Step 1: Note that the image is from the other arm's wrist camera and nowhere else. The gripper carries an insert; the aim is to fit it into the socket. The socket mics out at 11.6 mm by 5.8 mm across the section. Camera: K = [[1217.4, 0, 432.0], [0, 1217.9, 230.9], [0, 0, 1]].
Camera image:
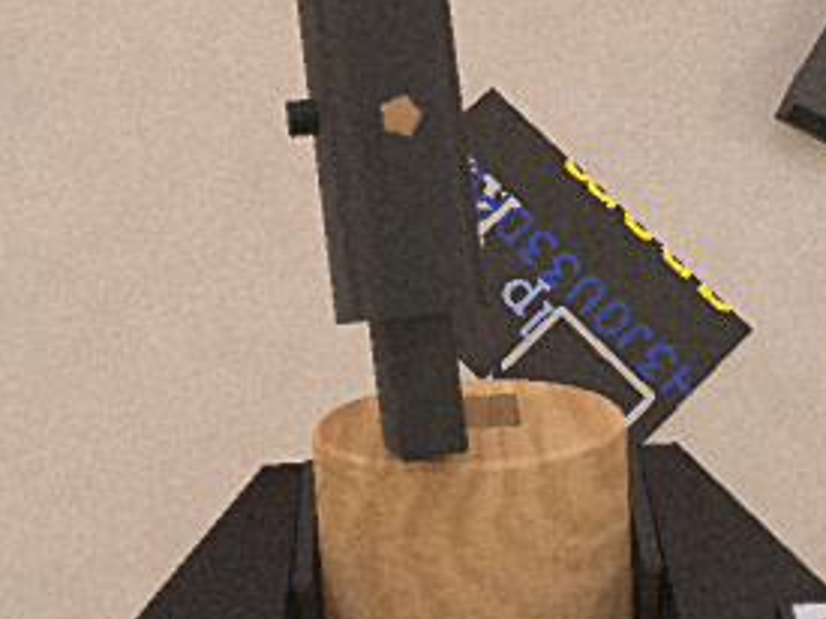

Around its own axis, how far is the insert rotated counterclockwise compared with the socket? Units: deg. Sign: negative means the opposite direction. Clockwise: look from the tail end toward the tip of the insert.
11
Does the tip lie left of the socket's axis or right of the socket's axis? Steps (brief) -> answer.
Tip at [424, 450], socket at [488, 410]
Gap along the axis ≈ 1.2 mm
Pushed straight in, it lands at [425, 464]
Its miss has a component of 65.7 px left
Scale that way ≈ 11.35 px/mm
Offset = 65.7 / 11.35 = 5.8 mm
So: Left
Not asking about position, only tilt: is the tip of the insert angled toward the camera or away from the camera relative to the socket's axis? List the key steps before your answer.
If it were straight, the insert would be seen about 73° from end-on
It's seen about 83° from end-on
Its tail end leans 83 - 73 = 10° away from the camera, so its tip points toward the camera
So: Toward
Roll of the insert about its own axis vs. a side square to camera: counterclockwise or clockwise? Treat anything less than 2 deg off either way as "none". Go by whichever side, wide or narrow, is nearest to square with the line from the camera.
Counterclockwise
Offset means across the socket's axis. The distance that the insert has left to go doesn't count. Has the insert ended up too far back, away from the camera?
No
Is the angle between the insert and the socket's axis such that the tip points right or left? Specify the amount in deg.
Right, 4 deg
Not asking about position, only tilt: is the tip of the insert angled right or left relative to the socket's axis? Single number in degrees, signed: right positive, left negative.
4
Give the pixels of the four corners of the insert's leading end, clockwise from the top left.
[385, 448], [443, 440], [467, 452], [403, 462]
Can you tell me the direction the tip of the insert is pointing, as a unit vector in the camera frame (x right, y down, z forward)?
[0.13, 0.99, -0.06]
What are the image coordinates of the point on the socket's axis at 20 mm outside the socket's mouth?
[476, 199]
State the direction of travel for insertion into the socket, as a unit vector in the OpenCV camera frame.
[0.06, 0.99, 0.12]
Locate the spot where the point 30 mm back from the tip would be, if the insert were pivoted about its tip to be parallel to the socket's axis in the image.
[401, 80]
